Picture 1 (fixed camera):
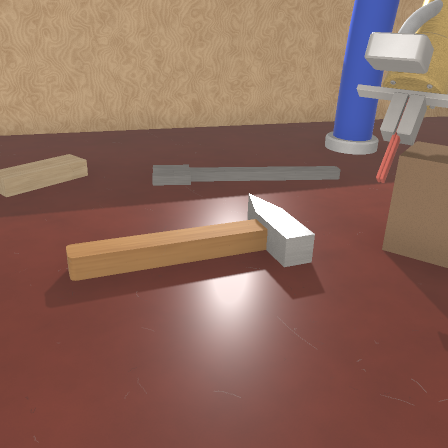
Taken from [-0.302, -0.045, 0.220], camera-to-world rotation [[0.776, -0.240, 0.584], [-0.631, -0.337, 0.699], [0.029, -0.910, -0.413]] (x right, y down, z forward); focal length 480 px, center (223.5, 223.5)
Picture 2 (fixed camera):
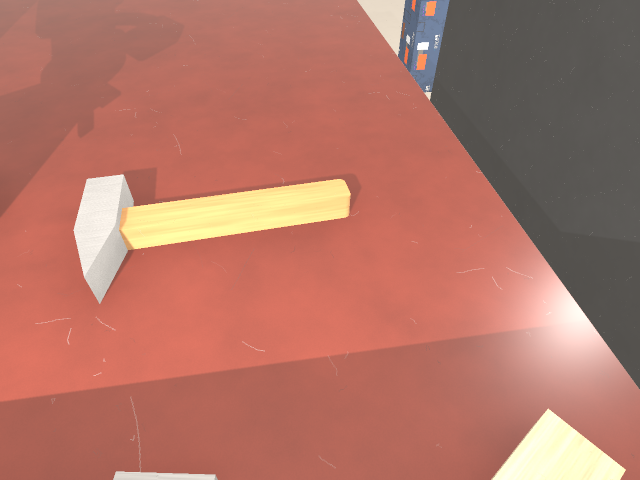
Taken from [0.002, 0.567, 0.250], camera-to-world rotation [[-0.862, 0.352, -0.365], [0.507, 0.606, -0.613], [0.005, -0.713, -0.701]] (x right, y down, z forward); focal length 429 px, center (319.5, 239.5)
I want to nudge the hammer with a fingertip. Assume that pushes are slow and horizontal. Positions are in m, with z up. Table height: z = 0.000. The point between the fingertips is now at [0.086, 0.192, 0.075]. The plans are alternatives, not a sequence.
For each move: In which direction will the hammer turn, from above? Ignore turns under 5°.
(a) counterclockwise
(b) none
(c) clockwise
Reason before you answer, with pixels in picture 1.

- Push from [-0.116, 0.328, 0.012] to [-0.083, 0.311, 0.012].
Center of mass: [266, 232]
Path: [121, 244] to [161, 241]
Looking along the push, its line passes 0.001 m right of the center of mass.
That leaves almost no lever to turn it.
Answer: b

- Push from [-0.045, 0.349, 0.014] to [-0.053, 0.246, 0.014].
Center of mass: [266, 232]
Path: [172, 217] to [228, 256]
Looking along the push, its line passes 0.062 m right of the center of mass.
Pushing on the right turns it counterclockwise.
Answer: a

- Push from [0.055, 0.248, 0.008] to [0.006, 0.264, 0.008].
Center of mass: [266, 232]
Path: [306, 231] to [262, 238]
The line of the push goes through the center of mass.
That leaves almost no lever to turn it.
Answer: b
